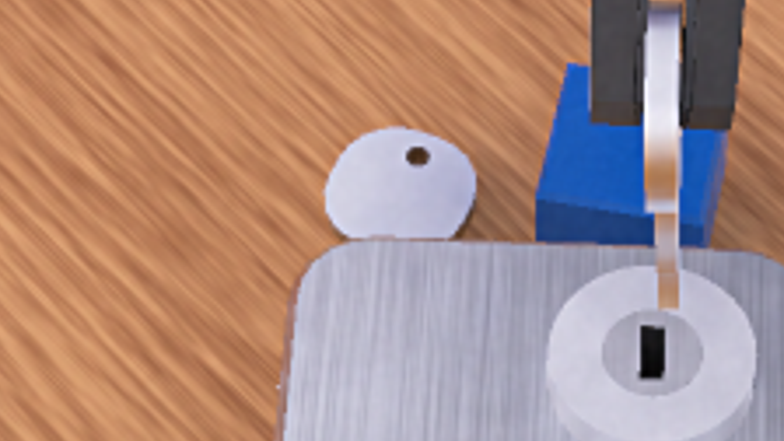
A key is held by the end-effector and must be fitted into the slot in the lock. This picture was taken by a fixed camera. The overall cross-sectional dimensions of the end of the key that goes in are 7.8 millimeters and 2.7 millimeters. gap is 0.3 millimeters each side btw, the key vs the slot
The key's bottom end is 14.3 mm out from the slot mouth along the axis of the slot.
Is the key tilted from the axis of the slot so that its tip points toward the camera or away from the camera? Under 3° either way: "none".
none
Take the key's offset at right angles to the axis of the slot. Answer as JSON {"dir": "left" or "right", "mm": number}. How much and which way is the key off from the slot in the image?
{"dir": "right", "mm": 1.8}
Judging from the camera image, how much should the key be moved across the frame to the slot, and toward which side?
1.8 mm toward the left
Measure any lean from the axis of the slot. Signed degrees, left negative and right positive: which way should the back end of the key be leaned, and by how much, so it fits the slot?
+3°
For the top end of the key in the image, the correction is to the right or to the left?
right
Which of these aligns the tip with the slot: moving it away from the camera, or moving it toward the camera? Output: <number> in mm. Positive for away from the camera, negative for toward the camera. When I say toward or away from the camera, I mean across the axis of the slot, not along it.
0.6
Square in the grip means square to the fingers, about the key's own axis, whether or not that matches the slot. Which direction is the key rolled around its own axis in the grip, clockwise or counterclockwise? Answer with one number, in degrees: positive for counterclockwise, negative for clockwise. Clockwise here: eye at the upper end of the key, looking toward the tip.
0
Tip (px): (669, 300)
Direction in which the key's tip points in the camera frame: [0.05, 0.46, 0.89]
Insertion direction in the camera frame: [0.00, 0.47, 0.89]
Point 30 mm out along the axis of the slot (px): (660, 229)
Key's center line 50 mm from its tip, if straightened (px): (685, 70)
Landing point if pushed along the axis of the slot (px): (665, 357)
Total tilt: 3°
